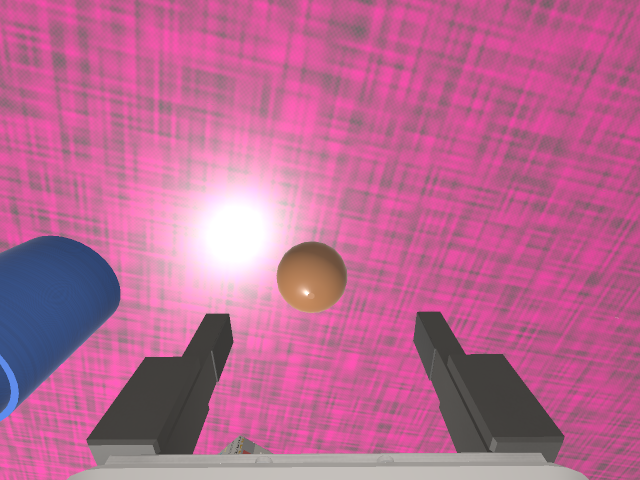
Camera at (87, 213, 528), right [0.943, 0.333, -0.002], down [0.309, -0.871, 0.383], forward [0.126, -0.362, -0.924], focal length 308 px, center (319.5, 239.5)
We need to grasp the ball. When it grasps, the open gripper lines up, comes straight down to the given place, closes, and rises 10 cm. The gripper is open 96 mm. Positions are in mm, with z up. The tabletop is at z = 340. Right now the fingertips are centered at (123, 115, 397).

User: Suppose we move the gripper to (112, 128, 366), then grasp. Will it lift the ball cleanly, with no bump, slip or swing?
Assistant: Yes

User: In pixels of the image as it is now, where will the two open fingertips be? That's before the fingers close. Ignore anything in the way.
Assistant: (232, 273) and (393, 271)

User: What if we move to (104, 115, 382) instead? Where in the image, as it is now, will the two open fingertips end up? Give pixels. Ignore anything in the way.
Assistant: (205, 302) and (376, 300)

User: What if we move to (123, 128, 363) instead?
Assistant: (251, 275) and (408, 274)
